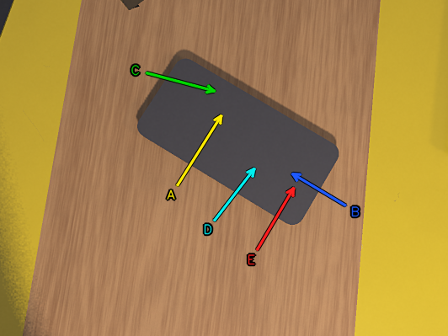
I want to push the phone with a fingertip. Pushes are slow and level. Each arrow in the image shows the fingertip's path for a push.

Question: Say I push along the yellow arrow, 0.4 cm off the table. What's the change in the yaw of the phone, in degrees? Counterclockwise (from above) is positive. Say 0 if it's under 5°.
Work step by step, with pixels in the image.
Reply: The push goes from (177, 185) to (221, 115).
In the image, it goes mostly up.
The center of mass is at (238, 140).
The push's line passes left of the center of mass.
Pushing up, left of the center of mass, turns it clockwise.
Answer: -35
